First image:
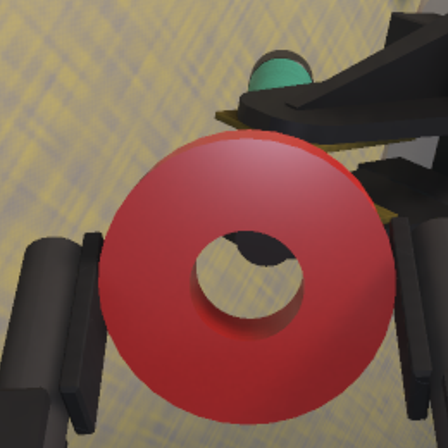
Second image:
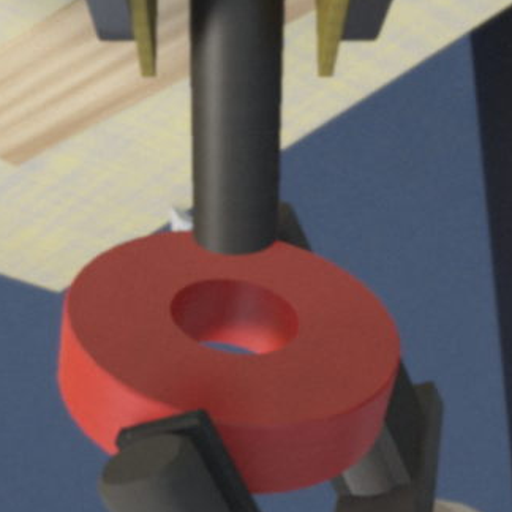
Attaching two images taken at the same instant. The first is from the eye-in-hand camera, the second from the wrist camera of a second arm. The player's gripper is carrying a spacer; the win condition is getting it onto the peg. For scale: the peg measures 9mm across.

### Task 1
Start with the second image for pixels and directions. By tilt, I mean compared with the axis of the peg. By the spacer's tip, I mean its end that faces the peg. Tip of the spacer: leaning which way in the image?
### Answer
Right
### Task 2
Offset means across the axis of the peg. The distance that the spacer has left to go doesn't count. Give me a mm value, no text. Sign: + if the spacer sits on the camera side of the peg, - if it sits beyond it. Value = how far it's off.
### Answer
-1.8
